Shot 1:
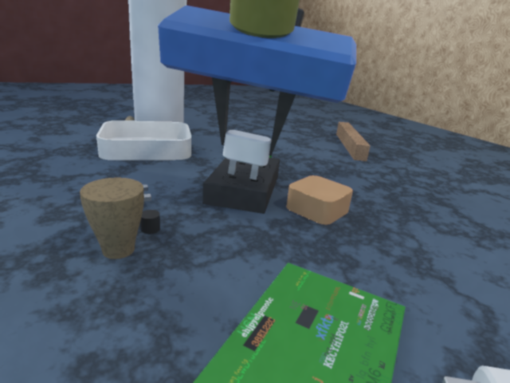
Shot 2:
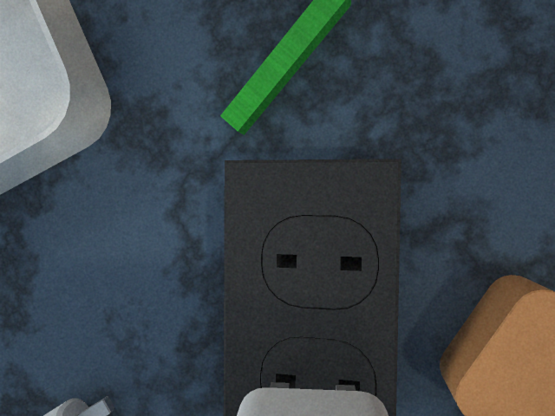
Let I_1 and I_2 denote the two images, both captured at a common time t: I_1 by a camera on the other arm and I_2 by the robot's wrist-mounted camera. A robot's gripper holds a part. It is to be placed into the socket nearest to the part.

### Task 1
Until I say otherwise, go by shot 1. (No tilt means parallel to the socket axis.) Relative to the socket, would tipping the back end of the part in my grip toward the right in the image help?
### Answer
No
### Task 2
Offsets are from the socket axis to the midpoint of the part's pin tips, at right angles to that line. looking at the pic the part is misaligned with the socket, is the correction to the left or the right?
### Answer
to the right
